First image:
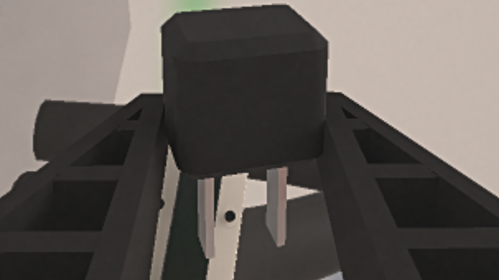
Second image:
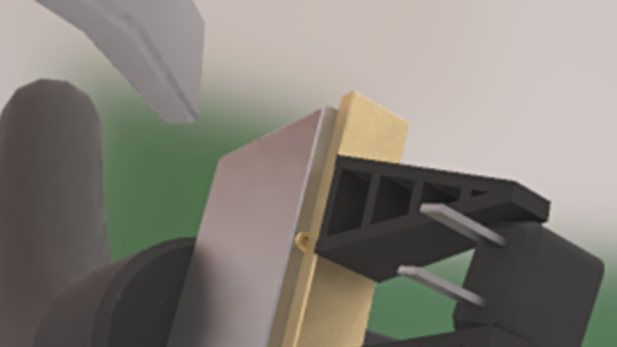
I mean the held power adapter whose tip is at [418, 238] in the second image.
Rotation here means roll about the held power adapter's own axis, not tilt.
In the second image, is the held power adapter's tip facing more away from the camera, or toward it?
Toward
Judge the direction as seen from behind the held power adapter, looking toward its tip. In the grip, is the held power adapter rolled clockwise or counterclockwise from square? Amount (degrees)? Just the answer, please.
Counterclockwise, 14°
